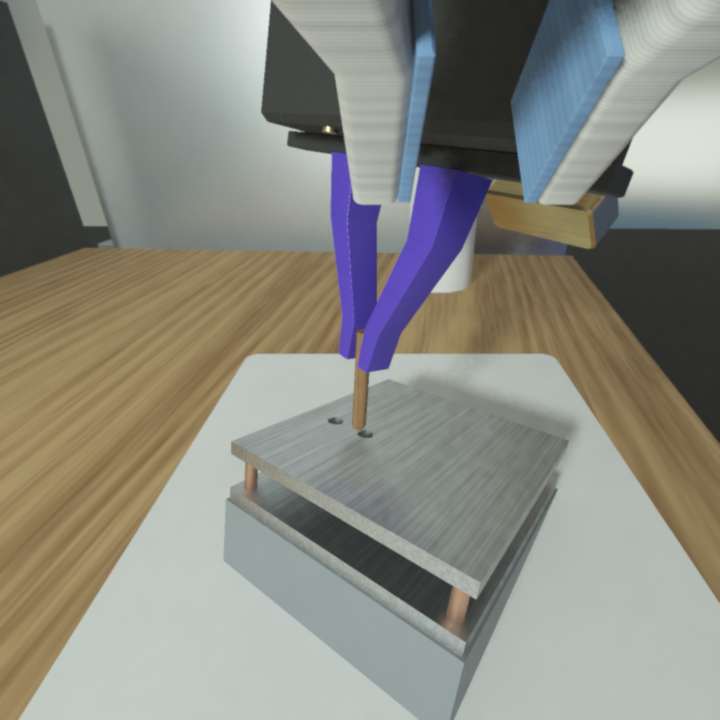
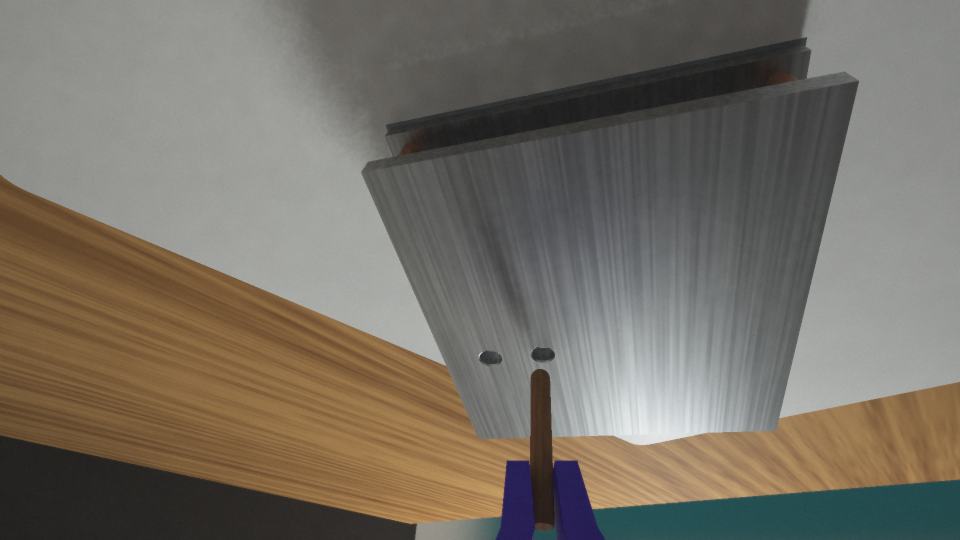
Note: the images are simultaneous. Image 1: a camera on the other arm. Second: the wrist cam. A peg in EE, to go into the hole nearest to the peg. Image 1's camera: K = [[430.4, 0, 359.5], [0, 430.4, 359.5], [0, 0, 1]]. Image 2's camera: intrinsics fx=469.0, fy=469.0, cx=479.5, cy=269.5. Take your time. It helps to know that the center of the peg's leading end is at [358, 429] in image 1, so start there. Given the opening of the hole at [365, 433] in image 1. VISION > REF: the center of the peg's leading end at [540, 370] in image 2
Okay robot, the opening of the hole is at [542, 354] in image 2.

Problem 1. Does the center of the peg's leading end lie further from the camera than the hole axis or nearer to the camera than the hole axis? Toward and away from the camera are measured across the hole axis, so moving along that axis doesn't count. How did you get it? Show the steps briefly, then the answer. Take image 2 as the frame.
Image 2: tip at [540, 370], hole at [542, 354]
Image 1: tip at [358, 429], hole at [365, 433]
Let g be the gap along the axis, d the offset away from image 2's camera, and s the offset to the right in image 2
s ≈ -0.6 mm
In image 2 it looks 4.6 mm out along the axis: 0.76 g + 0.65 d = 4.6
In image 1 it looks 1.6 mm out along the axis: 0.89 g - 0.33 d - 0.3 s = 1.6
Solving: g = 2.9 mm, d = 3.6 mm
So: further
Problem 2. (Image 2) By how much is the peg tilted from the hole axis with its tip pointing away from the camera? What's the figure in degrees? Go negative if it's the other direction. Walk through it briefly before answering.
Tip at [540, 370]
30 mm back along its center line: [541, 474]
If it were straight, that would be at [537, 467]
The difference has a component of 6.9 px further from the camera
At about 2.04 px/mm, that's 6.9 / 2.04 = 3.4 mm
Its rear end leans asin(3.4 / 30) = 7° that way, so its tip points nearer to the camera
So: -7
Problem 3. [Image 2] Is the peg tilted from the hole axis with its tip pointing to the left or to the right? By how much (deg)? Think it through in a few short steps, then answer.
Tip at [540, 370]
30 mm back along its center line: [541, 474]
If it were straight, that would be at [537, 467]
The difference has a component of 4.1 px to the right
At about 4.07 px/mm, that's 4.1 / 4.07 = 1.0 mm
Its rear end leans asin(1.0 / 30) = 2° that way, so its tip points to the left
So: left, 2 degrees
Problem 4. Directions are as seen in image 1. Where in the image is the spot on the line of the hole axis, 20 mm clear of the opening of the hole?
[371, 389]
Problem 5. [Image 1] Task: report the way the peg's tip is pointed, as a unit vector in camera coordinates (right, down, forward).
[-0.05, 0.92, 0.39]
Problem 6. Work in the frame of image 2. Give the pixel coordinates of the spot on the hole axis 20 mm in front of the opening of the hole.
[541, 413]
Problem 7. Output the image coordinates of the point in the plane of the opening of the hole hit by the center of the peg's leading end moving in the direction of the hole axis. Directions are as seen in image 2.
[540, 362]
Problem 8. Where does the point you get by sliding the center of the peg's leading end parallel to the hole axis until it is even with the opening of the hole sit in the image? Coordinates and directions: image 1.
[357, 435]
